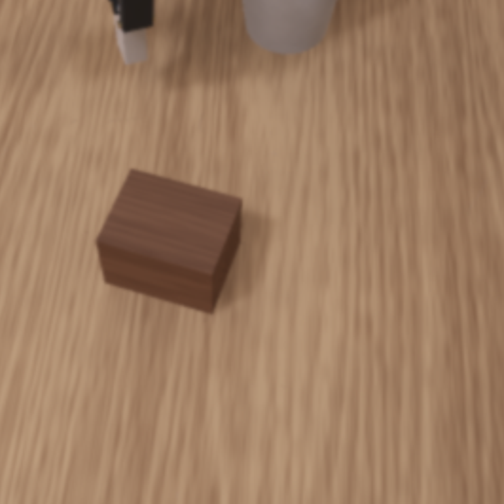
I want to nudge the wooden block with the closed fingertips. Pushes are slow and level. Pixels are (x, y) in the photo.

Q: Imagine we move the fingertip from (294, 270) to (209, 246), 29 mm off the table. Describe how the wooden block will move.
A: It slides along with almost no turn.
